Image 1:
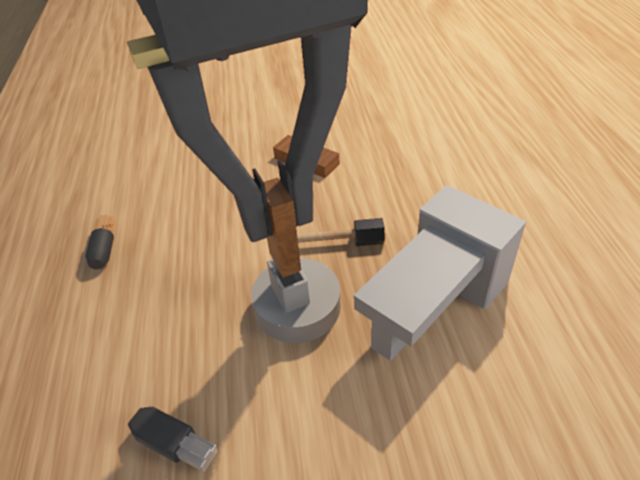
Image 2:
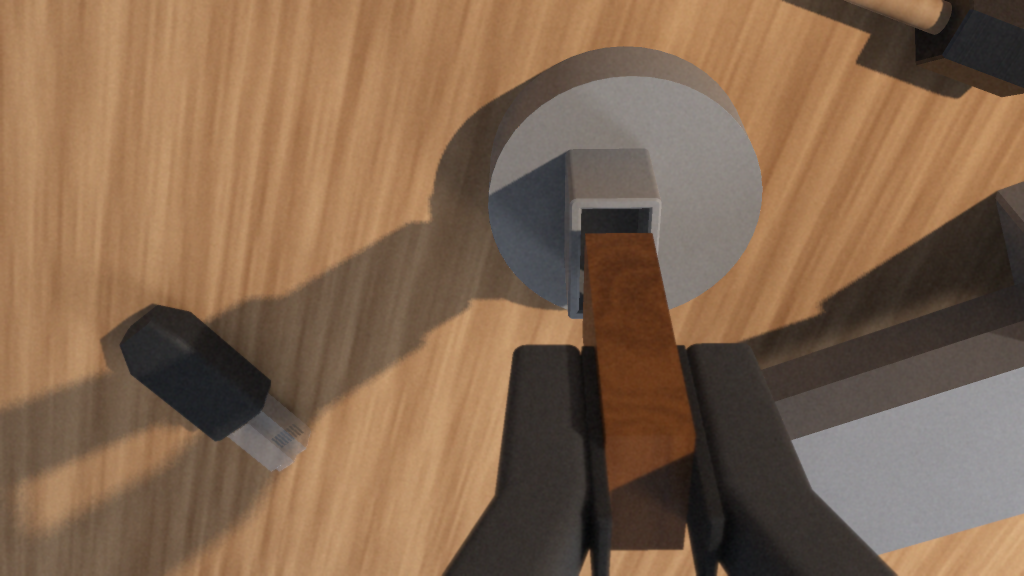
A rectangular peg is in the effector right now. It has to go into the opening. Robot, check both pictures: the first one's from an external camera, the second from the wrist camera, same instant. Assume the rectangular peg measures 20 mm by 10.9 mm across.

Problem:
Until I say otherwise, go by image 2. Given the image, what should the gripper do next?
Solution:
It's lined up and straight, so push it straight in.

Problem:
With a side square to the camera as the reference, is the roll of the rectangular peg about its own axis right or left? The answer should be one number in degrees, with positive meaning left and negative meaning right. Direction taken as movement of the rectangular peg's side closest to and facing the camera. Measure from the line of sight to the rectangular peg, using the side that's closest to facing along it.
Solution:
-9
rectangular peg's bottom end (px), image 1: (285, 261)
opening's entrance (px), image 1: (286, 270)
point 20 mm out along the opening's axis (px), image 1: (282, 245)
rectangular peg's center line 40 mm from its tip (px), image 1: (276, 206)
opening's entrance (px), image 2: (613, 262)
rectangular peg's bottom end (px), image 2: (616, 284)
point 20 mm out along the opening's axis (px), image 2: (622, 328)
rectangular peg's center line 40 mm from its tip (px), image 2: (639, 445)
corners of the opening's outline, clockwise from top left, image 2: (581, 210), (649, 209), (643, 310), (579, 311)
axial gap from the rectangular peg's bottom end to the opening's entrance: 7 mm
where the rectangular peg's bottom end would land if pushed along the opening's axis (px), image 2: (613, 261)
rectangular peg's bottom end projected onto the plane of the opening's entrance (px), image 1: (286, 270)

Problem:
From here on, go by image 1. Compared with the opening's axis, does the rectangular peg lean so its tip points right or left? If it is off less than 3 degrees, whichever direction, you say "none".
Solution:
none
